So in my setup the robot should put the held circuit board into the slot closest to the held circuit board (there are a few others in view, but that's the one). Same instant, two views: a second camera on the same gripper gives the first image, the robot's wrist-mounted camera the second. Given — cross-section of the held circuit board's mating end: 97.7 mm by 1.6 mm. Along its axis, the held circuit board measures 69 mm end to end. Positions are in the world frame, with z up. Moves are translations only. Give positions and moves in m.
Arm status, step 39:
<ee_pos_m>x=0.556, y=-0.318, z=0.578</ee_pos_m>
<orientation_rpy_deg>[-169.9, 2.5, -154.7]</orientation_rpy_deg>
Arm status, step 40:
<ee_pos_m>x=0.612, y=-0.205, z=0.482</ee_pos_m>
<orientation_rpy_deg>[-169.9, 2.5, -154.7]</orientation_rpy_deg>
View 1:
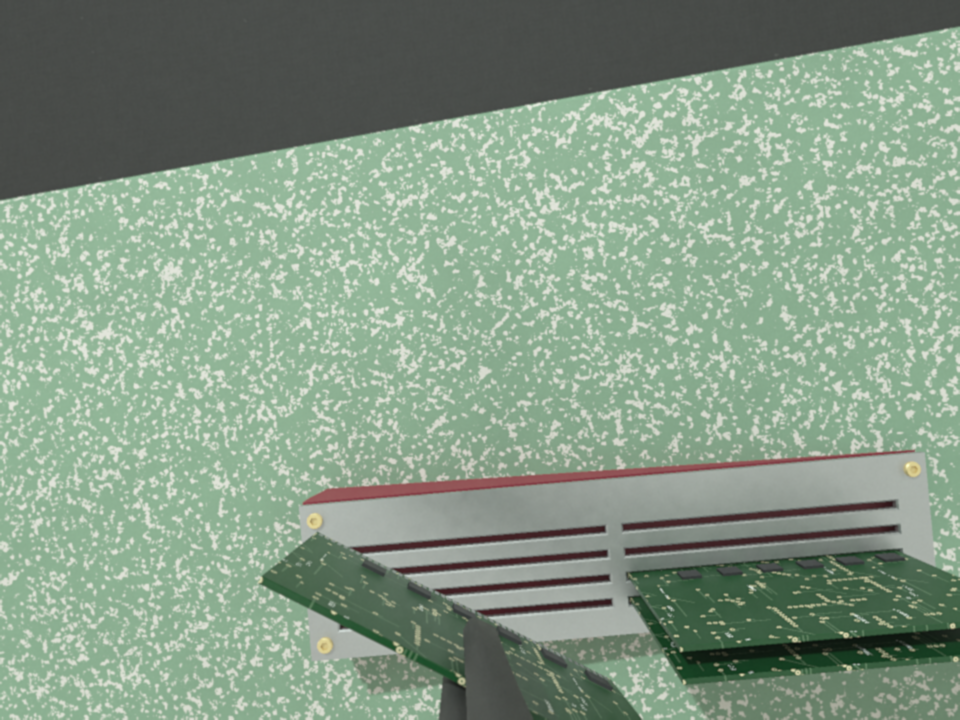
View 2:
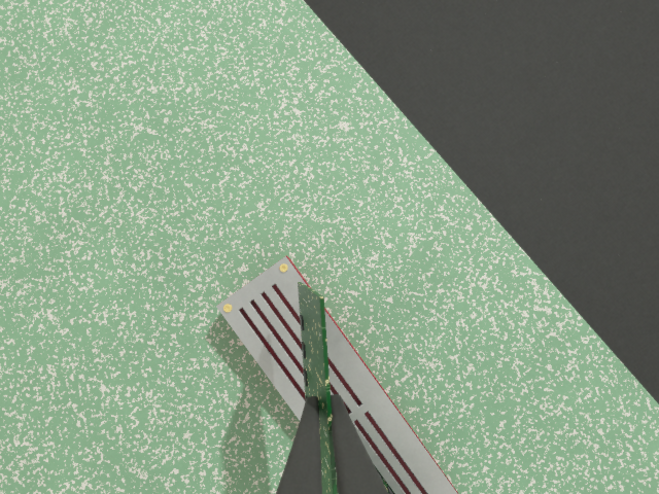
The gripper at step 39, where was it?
x=0.556, y=-0.318, z=0.578
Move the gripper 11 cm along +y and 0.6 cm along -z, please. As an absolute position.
x=0.612, y=-0.095, z=0.476
